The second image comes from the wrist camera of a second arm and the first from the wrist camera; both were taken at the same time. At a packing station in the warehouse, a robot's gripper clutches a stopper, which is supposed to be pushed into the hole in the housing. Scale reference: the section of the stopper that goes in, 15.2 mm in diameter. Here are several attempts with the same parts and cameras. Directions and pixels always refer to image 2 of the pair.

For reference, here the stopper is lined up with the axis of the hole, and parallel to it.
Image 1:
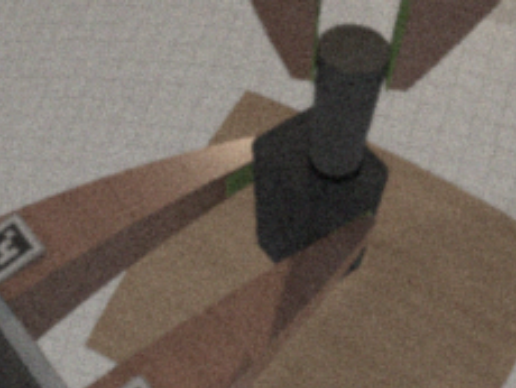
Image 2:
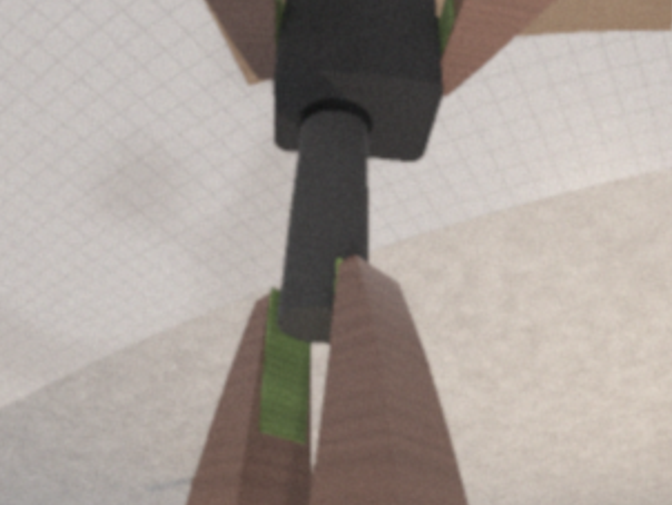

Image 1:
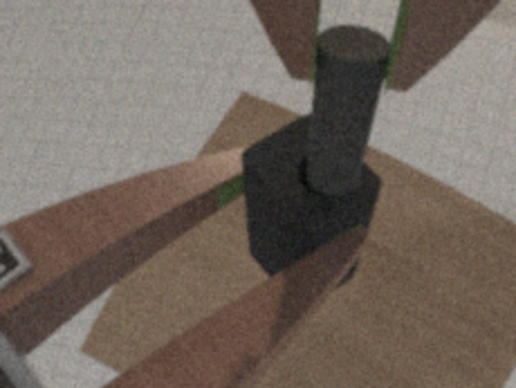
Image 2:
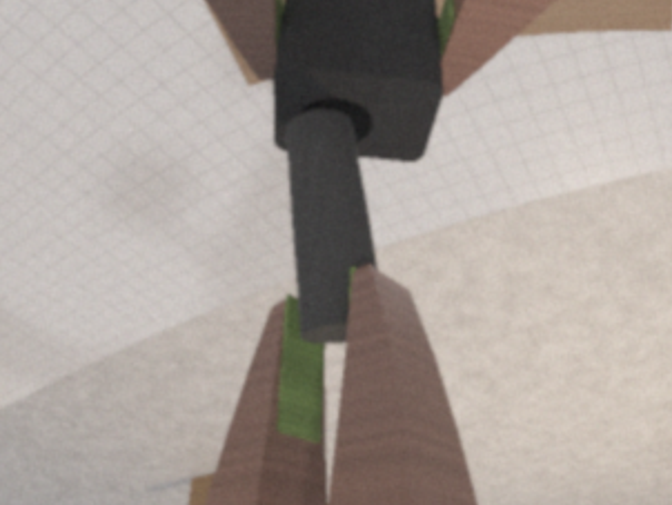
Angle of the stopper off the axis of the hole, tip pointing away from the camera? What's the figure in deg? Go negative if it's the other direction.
-10
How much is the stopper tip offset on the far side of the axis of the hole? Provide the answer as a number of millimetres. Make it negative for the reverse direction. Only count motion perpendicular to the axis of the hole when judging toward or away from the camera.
-0.6

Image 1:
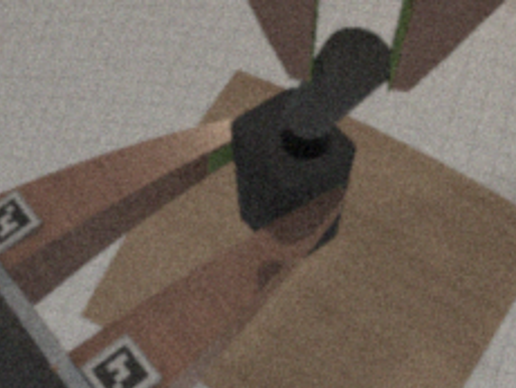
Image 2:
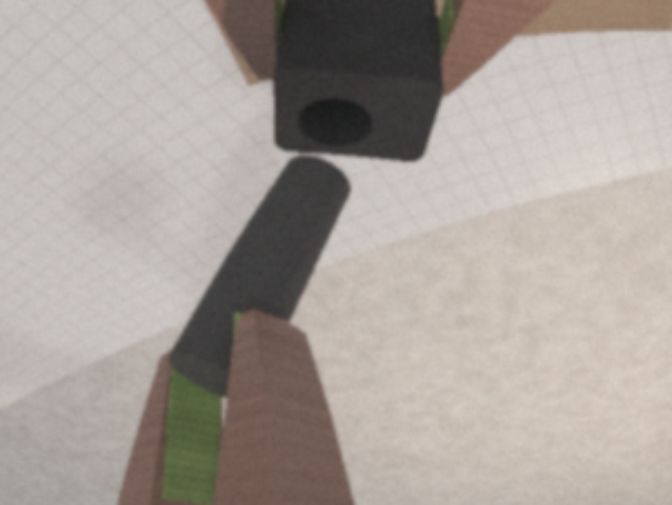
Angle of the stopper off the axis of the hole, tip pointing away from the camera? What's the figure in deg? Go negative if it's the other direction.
2
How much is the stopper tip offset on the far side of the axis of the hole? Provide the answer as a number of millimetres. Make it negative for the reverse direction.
-2.4

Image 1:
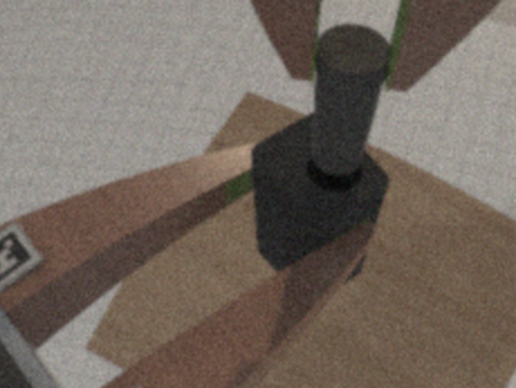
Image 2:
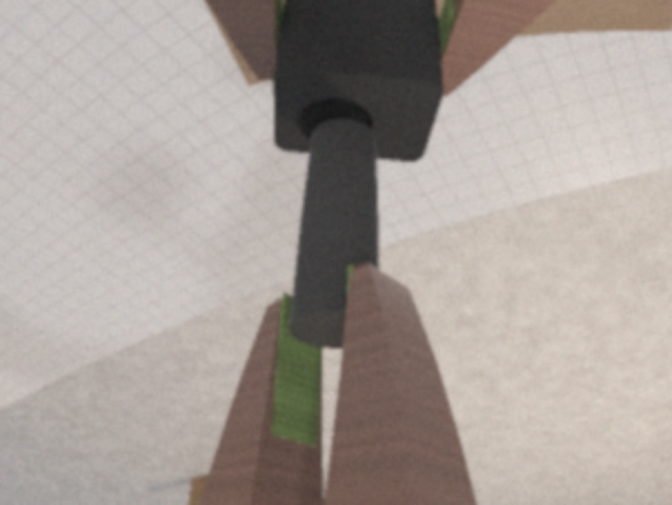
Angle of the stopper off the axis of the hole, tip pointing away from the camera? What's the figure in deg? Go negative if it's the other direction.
1
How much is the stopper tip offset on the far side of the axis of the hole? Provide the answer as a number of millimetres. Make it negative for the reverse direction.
2.6
